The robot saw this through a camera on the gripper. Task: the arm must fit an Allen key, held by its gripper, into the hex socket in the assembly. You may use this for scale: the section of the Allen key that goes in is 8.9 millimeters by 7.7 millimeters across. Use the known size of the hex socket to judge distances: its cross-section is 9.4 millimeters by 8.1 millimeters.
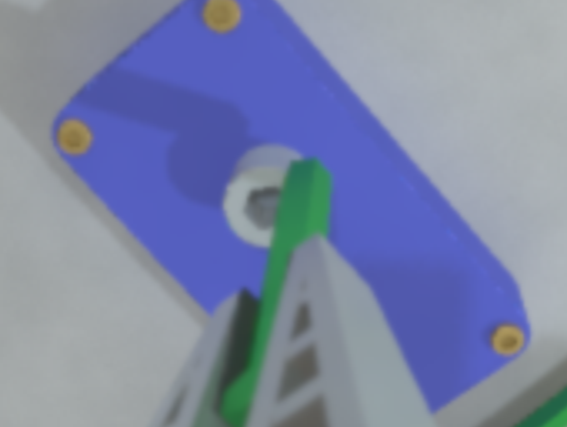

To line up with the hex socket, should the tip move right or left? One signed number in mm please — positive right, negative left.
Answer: -5.9
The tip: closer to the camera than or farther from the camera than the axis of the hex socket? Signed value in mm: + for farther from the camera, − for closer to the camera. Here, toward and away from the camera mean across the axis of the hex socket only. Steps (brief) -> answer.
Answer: Tip at (307, 178), hex socket at (267, 208)
Gap along the axis ≈ 2.4 mm
Pushed straight in, it lands at (308, 173)
Its miss has a component of 42.1 px closer to the camera
Scale that way ≈ 5.19 px/mm
Offset = 42.1 / 5.19 = 8.1 mm
So: -8.1
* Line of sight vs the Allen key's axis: 22°
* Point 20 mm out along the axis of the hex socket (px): (256, 256)
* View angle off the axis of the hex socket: 24°
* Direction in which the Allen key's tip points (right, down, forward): [0.00, -0.24, 0.97]
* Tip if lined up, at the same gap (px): (266, 213)
